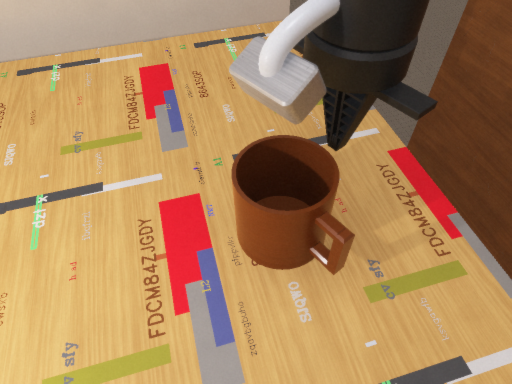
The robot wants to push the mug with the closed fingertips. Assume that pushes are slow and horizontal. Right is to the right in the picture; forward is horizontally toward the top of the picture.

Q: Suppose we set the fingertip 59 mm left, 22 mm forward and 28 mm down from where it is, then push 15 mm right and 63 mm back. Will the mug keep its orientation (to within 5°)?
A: Yes.
